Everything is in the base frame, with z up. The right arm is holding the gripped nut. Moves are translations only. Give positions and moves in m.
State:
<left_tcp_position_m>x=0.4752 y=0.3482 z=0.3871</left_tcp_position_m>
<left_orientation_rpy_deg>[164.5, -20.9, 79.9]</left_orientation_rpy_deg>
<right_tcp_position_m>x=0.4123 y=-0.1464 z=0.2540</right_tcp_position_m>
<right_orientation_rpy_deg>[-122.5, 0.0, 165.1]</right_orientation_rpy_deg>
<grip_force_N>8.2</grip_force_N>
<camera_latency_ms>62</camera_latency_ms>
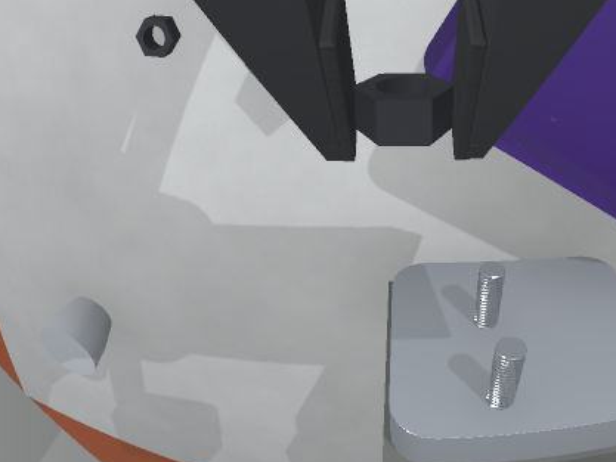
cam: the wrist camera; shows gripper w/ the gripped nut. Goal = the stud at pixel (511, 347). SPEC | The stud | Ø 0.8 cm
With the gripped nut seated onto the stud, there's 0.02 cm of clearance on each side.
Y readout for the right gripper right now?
-0.1464 m
